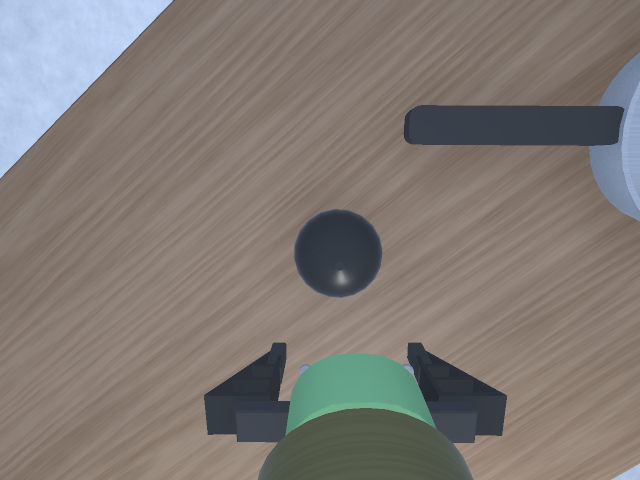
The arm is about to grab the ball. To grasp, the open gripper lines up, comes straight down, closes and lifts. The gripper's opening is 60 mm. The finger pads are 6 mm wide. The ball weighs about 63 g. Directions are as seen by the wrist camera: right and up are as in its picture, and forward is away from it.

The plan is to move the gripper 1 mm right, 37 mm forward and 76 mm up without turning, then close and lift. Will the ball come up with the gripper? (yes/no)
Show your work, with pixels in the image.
Open fingertips: [294, 206] and [394, 205]
Their height above the table: 44 mm
Way in: clear.
Between the pads: nothing. They close 5 mm to the side of it.
Answer: no

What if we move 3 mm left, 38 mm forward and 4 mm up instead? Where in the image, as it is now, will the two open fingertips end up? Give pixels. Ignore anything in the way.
[287, 324] and [386, 324]

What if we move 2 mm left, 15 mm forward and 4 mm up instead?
[285, 334] and [395, 334]

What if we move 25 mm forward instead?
[290, 336] and [396, 336]

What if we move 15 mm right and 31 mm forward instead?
[317, 333] and [419, 333]

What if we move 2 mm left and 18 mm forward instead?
[286, 339] and [395, 339]

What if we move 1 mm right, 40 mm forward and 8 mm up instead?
[295, 316] and [392, 315]

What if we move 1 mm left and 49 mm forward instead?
[292, 325] and [385, 325]
